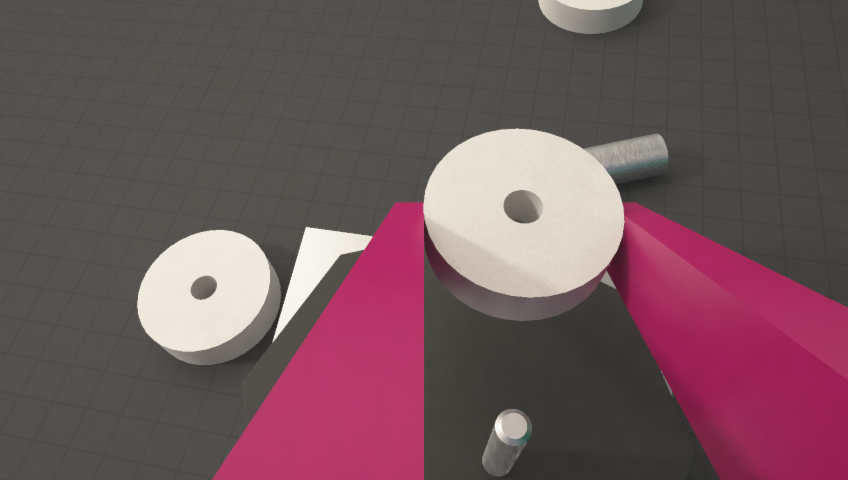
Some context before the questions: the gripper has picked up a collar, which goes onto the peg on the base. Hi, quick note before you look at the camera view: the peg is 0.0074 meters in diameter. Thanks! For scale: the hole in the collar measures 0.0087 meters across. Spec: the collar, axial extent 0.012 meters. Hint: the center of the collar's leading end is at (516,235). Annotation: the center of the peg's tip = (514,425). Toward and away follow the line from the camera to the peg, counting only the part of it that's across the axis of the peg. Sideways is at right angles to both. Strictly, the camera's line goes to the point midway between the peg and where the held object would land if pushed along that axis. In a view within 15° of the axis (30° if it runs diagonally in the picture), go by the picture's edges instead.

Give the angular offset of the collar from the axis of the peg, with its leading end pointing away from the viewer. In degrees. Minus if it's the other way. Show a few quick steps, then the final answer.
If it were straight, the collar would be seen about 31° from end-on
It's seen about 31° from end-on
Its rear end leans 31 - 31 = 0°
Answer: 0

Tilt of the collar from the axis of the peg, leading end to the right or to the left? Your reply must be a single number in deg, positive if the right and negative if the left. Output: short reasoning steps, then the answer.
Leading end at (516,235)
10 mm back along its center line: (521,212)
If it were straight, that would be at (521,212)
The difference has a component of 0.0 px to the left
At about 4.6 px/mm, that's 0.0 / 4.6 = 0.0 mm
Its rear end leans asin(0.0 / 10) = 0° that way
Answer: 0

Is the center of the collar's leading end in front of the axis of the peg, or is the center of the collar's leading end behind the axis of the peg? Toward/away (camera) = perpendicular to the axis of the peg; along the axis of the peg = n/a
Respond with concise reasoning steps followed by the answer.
Leading end at (516,235), peg at (514,425)
Gap along the axis ≈ 0.2 mm
Pushed straight on, it lands at (516,235)
Its miss has a component of 179.9 px away from the viewer
Scale that way ≈ 4.25 px/mm
Offset = 179.9 / 4.25 = 42.3 mm
Answer: Behind
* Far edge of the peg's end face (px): (517,413)
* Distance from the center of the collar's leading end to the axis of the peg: 44.0 mm
